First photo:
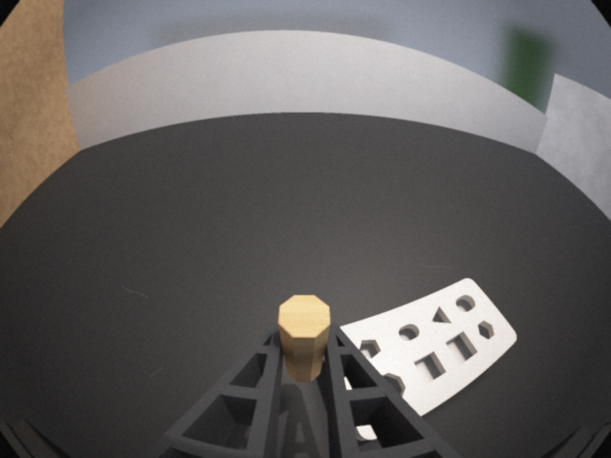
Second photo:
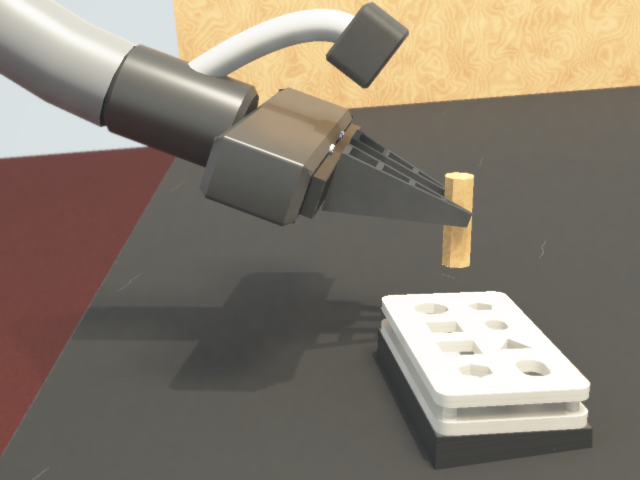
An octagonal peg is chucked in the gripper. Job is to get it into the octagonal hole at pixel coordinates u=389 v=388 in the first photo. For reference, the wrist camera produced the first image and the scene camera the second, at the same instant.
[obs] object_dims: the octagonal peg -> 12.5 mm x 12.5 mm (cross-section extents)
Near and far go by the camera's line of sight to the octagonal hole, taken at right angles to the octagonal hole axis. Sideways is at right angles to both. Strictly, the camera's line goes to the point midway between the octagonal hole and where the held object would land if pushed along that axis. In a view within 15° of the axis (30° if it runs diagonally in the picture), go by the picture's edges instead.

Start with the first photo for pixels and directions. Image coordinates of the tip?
[303, 368]
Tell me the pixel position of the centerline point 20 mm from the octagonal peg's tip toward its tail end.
[303, 348]
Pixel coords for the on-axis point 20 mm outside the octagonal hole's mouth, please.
[406, 374]
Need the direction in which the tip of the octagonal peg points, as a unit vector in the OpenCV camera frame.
[-0.01, 0.81, 0.59]
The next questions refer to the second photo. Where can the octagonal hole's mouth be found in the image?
[431, 308]
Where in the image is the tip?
[455, 264]
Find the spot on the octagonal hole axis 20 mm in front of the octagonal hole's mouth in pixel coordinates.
[432, 263]
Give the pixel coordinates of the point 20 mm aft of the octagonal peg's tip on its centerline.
[457, 222]
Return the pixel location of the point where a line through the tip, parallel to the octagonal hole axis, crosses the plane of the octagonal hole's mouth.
[455, 283]
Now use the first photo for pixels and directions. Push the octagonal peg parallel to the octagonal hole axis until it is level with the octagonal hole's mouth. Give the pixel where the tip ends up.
[303, 374]
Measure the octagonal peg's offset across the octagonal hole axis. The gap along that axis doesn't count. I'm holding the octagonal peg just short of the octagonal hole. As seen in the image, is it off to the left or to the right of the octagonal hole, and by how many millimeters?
To the left, 35 mm
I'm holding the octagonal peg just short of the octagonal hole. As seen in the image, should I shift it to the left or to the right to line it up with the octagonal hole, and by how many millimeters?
To the right, 35 mm
